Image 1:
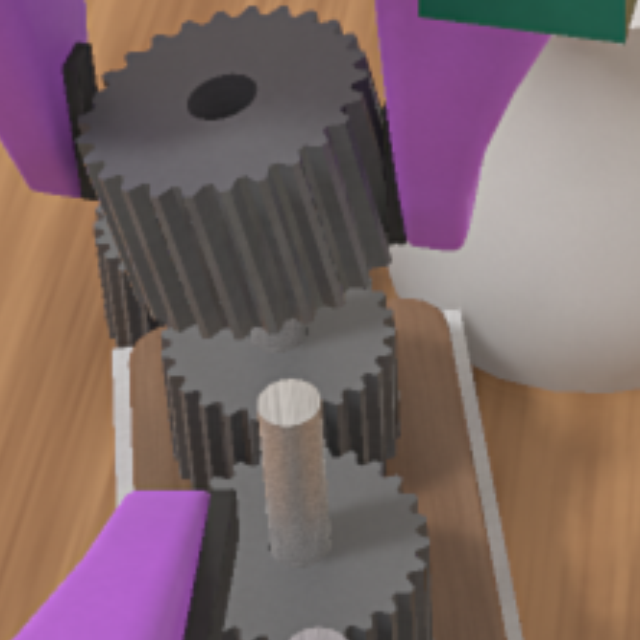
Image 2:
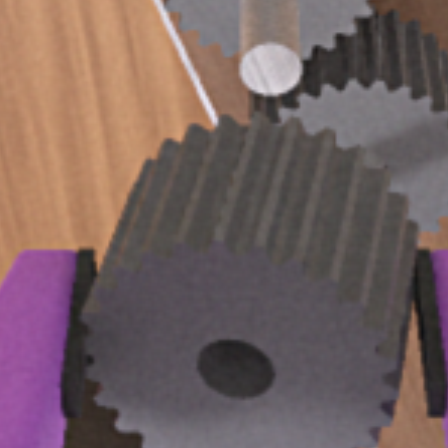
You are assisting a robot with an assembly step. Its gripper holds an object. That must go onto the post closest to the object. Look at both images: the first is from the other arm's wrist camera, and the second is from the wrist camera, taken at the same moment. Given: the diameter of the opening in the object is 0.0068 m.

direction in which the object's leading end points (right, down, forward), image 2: [0.19, -0.44, 0.88]
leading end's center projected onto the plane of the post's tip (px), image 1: (284, 414)
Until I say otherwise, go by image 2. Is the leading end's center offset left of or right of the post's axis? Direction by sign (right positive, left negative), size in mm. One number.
0.0
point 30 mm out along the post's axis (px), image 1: (271, 187)
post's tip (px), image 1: (289, 402)
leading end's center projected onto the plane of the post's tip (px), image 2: (270, 83)
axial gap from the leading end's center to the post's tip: 25.1 mm
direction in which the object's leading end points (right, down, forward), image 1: [0.18, 0.82, 0.55]
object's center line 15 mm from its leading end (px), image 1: (230, 120)
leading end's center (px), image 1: (269, 236)
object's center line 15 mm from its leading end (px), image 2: (242, 345)
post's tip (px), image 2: (270, 69)
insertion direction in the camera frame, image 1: [-0.01, 0.82, 0.57]
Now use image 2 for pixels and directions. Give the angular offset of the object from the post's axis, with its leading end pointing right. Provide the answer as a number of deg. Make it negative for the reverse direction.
11
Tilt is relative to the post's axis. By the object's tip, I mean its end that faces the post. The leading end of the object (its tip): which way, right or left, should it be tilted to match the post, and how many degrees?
Left, 11°
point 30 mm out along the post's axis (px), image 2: (273, 252)
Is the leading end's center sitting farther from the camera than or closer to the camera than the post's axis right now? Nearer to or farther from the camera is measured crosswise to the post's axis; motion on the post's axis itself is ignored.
farther
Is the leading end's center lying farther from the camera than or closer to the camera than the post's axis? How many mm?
farther, 1.7 mm
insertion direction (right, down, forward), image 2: [0.00, -0.43, 0.90]
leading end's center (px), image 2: (273, 233)
